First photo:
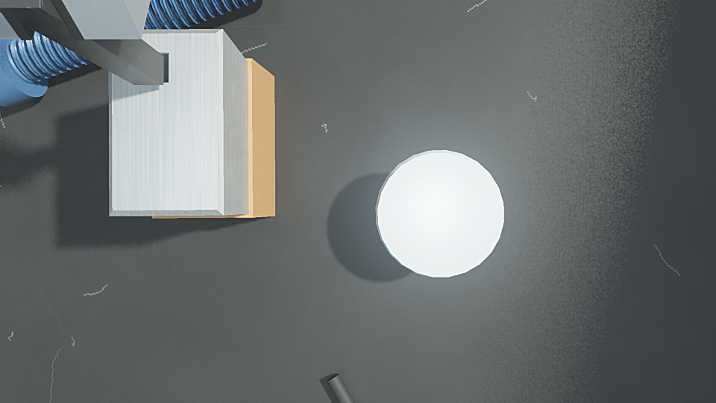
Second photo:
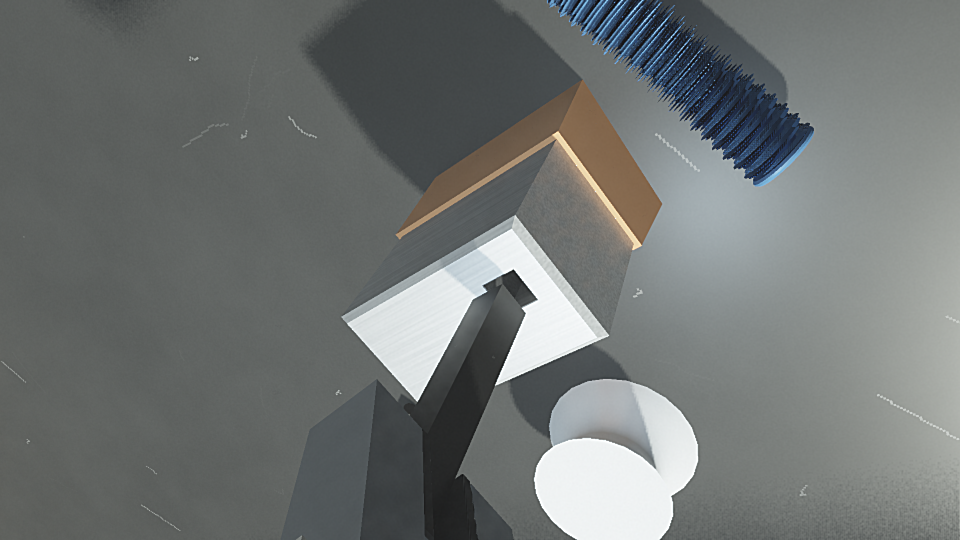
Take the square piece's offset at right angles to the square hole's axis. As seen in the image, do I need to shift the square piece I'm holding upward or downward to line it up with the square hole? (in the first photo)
upward
